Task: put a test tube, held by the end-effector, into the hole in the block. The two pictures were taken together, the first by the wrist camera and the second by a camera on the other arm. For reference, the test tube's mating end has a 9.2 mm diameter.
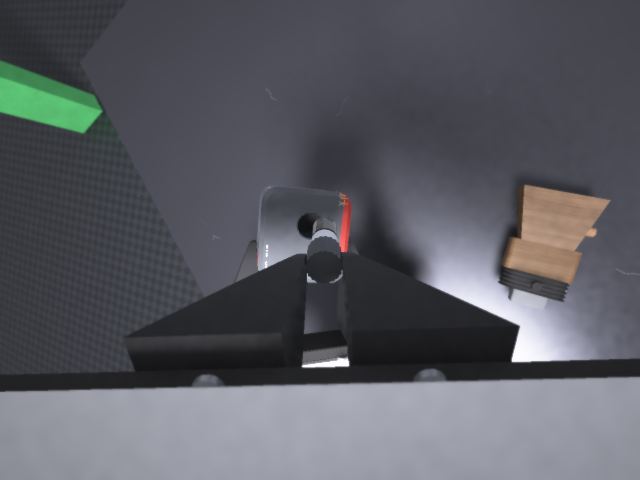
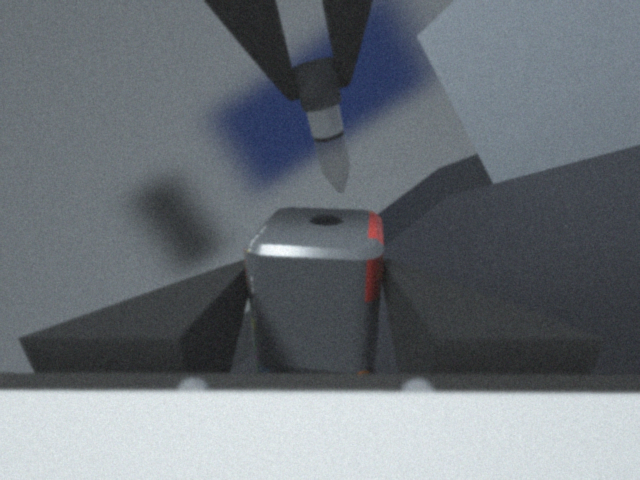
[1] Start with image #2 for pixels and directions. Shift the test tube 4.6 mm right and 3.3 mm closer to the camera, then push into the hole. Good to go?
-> No. That move goes the wrong way. Tilt the test tube's rear end 12° right and 15° farther from the camera, pivoting on its tip. Move the test tube 4.6 mm left and 3.3 mm closer to the camera. Then guide it straight in.
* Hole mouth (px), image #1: (310, 226)
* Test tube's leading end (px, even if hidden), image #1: (325, 220)
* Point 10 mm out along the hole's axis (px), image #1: (314, 229)
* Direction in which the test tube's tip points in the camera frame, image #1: [0.02, -0.42, 0.91]
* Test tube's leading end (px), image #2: (341, 191)
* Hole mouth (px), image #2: (326, 219)
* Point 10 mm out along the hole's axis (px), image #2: (326, 190)
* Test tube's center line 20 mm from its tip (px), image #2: (328, 132)
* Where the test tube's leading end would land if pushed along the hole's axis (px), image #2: (340, 216)
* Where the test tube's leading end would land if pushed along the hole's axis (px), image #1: (320, 218)

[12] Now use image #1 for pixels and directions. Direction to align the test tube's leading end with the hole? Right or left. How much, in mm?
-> 4.5 mm left

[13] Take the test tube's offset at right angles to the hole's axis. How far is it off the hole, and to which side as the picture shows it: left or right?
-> 4.5 mm to the right

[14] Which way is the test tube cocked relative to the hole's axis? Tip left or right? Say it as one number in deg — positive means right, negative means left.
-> 12

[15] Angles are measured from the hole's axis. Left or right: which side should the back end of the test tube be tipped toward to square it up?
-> Right
